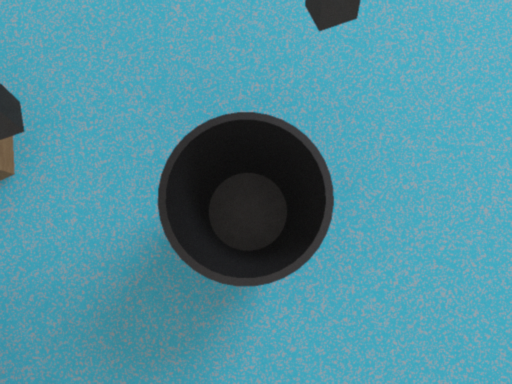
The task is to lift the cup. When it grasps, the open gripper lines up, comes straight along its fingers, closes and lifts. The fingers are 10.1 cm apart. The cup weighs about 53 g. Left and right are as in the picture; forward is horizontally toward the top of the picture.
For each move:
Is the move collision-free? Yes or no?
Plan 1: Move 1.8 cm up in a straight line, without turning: Yes
